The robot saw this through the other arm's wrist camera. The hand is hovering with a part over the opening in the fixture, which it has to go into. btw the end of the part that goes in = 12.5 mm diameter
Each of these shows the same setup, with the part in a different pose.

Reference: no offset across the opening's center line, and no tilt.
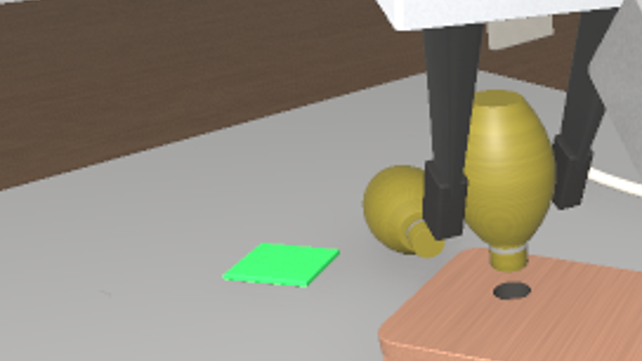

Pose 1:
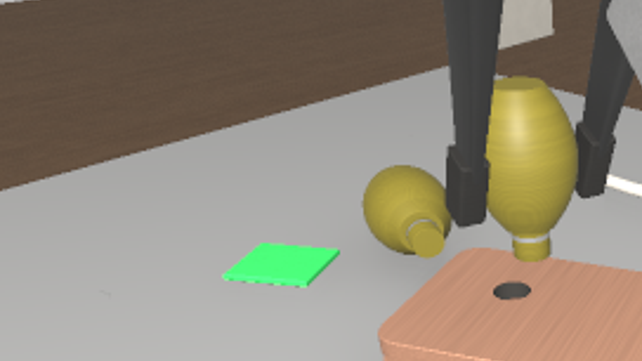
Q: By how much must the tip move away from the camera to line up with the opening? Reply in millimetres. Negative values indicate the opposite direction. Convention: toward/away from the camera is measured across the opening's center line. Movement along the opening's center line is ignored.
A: 2
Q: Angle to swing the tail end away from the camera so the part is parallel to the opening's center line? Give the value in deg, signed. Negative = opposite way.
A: -2

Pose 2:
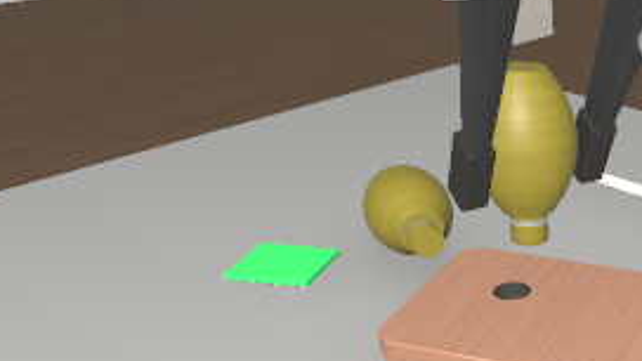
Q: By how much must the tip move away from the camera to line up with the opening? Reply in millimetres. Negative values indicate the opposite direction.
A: -3
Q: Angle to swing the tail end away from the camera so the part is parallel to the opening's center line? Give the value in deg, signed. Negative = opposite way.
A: -5

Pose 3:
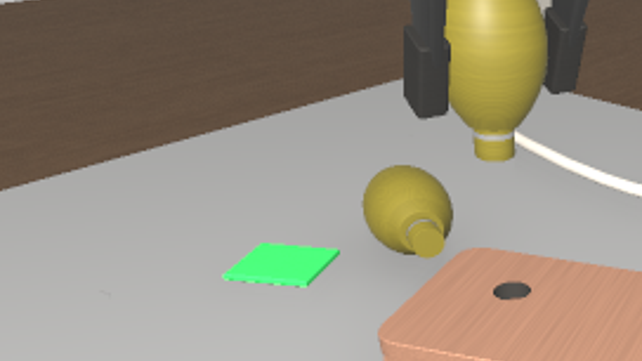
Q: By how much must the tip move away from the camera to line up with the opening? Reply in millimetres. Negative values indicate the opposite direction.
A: -3
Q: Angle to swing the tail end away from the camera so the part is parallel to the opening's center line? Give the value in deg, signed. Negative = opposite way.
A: 1

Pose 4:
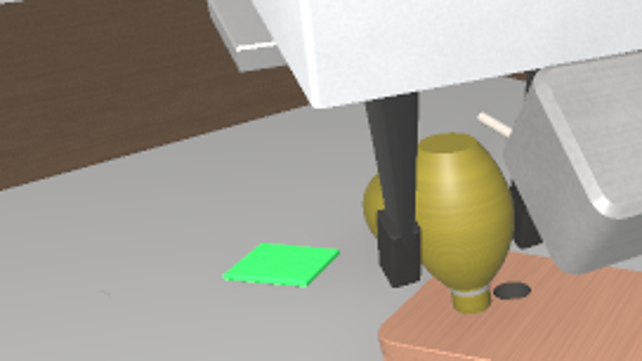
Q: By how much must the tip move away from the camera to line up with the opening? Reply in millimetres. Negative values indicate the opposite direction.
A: 7
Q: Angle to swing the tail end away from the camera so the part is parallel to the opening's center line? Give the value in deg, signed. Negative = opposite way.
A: 1

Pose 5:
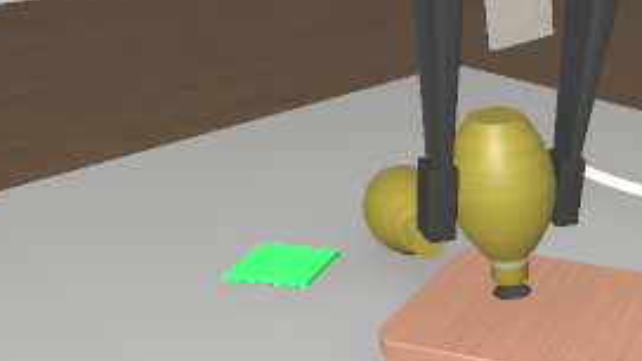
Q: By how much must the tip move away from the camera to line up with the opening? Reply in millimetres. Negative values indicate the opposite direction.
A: 0
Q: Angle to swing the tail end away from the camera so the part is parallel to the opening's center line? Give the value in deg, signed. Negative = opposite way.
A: 0

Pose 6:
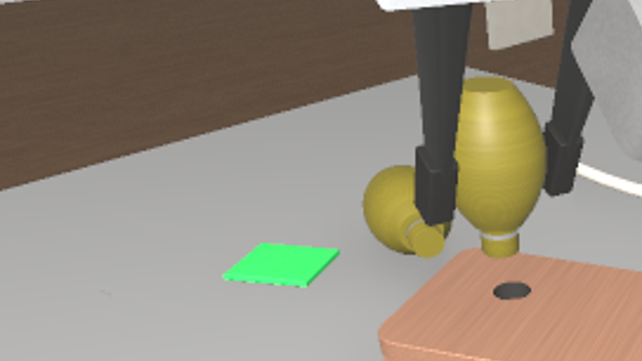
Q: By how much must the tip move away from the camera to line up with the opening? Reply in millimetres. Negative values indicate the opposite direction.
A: -5
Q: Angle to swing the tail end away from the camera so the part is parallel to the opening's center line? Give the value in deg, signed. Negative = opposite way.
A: 0

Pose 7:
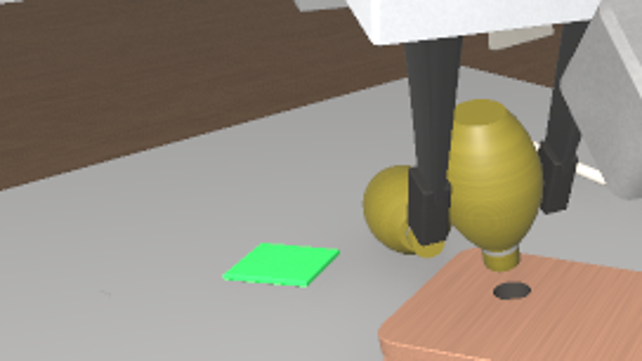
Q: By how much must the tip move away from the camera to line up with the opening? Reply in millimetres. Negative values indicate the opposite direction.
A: -7
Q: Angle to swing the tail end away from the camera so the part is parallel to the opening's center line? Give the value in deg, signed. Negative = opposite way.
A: 10
